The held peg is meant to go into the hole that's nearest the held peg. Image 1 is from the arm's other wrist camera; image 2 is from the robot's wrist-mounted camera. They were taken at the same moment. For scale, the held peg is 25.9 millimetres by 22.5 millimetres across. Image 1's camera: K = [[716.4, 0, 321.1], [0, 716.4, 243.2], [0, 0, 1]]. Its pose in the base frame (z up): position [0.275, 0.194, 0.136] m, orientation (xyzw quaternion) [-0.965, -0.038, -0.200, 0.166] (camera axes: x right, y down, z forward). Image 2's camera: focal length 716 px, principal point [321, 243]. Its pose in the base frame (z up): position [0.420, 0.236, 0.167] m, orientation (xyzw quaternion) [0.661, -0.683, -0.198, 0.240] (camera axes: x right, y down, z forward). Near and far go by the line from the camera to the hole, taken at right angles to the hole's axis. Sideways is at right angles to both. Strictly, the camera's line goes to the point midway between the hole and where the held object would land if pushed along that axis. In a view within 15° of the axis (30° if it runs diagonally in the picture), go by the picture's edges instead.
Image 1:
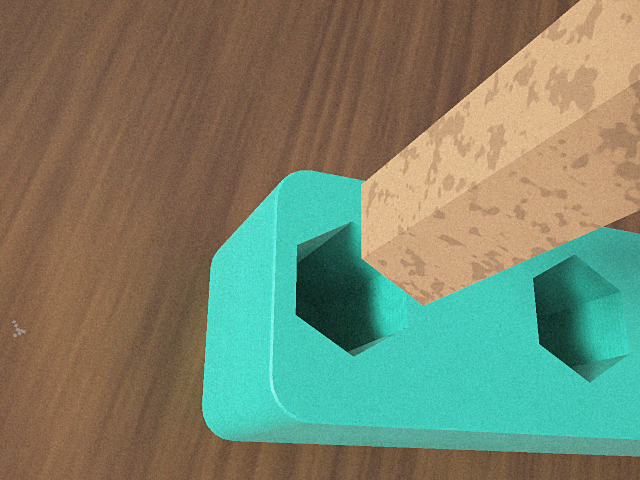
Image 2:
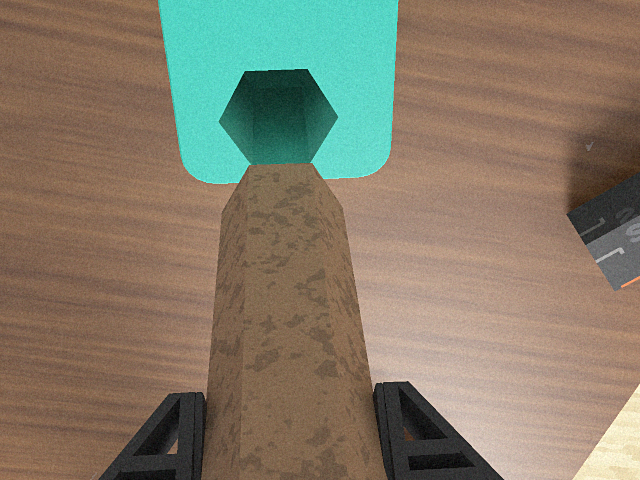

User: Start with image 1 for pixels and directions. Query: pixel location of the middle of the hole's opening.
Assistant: [353, 286]
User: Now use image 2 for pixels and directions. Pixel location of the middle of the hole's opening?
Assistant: [278, 119]
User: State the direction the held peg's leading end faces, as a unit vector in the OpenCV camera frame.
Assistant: [-0.07, -0.59, 0.81]
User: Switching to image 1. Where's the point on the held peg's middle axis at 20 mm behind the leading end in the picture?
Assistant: [492, 187]
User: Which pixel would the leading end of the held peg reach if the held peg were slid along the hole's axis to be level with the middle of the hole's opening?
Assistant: [335, 284]
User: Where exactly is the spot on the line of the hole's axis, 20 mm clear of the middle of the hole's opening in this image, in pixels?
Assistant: [399, 260]
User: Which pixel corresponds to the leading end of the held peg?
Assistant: [420, 231]
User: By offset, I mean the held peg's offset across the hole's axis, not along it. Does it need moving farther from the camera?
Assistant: Yes.
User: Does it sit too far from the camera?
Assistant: No.
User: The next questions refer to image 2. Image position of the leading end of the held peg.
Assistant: [282, 209]
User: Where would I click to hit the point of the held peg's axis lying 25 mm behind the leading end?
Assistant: [285, 283]
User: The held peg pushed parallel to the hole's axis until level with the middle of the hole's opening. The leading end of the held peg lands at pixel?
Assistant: [279, 134]
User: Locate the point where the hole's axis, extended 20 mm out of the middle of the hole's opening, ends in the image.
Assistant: [280, 158]
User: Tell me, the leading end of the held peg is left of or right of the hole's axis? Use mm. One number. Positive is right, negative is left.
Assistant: 0
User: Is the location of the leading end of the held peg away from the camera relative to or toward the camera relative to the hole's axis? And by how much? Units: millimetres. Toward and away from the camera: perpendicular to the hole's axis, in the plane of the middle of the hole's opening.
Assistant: 4 mm away
